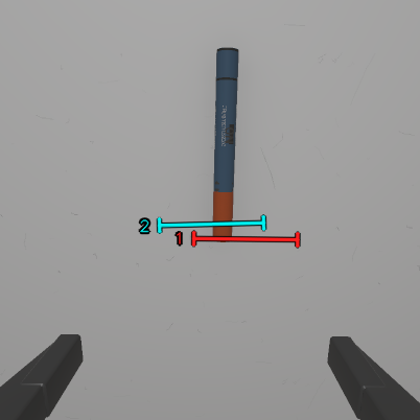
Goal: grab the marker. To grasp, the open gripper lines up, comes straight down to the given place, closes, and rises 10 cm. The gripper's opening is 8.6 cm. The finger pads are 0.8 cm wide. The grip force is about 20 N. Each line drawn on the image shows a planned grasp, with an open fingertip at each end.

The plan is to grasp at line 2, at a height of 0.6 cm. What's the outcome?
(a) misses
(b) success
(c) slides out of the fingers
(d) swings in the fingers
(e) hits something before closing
b
